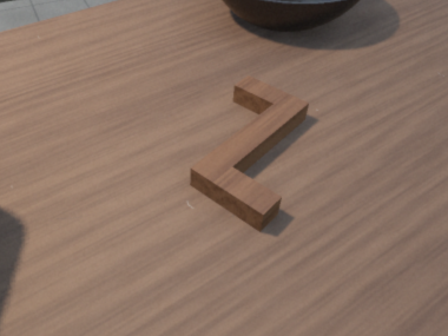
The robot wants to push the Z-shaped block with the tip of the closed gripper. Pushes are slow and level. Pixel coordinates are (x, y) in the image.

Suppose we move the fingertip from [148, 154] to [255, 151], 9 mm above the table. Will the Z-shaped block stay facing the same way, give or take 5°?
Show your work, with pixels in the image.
In the image, it goes mostly right.
The center of mass is at [253, 141].
The push's line passes below the center of mass.
Pushing right, below the center of mass, turns it counterclockwise.
Answer: No.
